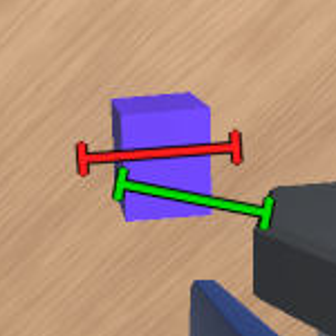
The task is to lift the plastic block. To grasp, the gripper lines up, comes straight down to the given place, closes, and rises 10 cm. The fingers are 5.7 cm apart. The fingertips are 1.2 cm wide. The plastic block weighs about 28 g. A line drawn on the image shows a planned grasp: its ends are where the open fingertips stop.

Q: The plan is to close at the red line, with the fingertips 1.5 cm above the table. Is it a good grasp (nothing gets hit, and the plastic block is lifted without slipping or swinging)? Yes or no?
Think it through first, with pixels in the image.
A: Open fingertips: (82, 159) and (235, 147)
Way in: clear.
The fingers overlap it by 1.1 cm from their tips.
Width at the pads: 3.0 cm
Once gripped, the pads press on it head-on.
Weight: about 28 g
Center of mass: (159, 154), 0.1 cm horizontally from the middle of where it's gripped
The pads can hold that.
Answer: Yes
